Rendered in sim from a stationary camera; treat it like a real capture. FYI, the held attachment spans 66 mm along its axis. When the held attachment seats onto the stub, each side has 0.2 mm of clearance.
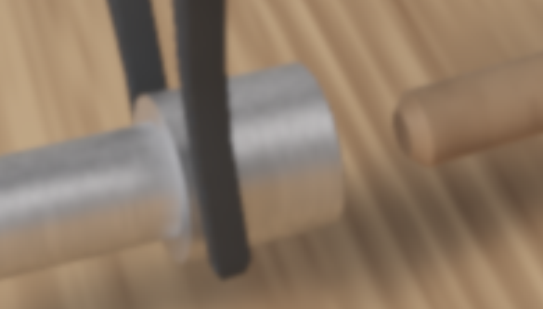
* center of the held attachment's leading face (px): x=314, y=143
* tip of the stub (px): x=402, y=133
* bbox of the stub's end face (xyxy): [392, 109, 411, 156]
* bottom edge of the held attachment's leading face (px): x=334, y=225
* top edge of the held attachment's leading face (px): x=294, y=61
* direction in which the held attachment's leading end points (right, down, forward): [0.91, -0.22, 0.35]
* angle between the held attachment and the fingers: 87 degrees
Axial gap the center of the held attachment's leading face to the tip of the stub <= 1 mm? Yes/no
no
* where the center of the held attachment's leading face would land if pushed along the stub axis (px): x=398, y=119
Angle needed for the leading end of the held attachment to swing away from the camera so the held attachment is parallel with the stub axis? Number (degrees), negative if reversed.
-2
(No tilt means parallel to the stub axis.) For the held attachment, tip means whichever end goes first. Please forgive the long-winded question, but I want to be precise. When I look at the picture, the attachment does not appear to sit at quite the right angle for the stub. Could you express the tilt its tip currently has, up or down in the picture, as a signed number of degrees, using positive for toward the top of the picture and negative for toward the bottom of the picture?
-3°
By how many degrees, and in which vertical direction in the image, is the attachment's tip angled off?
3° down
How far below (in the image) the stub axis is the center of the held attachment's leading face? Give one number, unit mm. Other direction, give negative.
-2
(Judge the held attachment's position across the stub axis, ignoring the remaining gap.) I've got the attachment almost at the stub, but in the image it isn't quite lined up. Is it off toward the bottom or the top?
top
